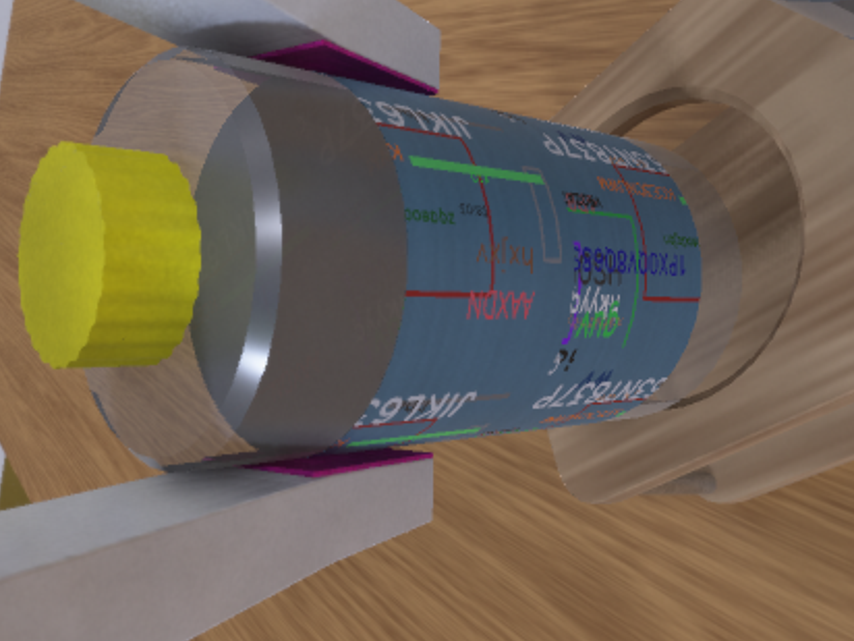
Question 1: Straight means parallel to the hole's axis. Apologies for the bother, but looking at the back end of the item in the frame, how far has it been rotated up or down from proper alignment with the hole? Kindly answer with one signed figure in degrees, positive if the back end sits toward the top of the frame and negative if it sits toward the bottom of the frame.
-4°
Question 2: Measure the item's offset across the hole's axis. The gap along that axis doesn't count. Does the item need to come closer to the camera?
Yes.
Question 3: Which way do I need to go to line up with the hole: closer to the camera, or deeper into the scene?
Closer to the camera.
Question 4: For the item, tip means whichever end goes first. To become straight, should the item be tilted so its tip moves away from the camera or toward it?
It should be tilted so its tip moves toward the camera.
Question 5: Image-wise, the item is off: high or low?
Low
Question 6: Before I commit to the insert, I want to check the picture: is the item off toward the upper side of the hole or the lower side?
It's off toward the lower side in the picture.
